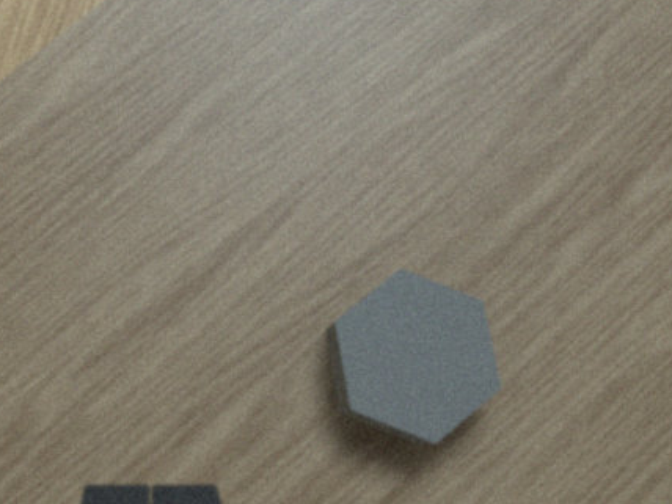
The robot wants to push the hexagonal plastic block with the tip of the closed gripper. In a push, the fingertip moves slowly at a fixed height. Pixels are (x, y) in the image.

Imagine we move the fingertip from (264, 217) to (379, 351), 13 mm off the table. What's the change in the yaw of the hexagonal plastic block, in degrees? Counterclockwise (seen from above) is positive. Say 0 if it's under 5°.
17
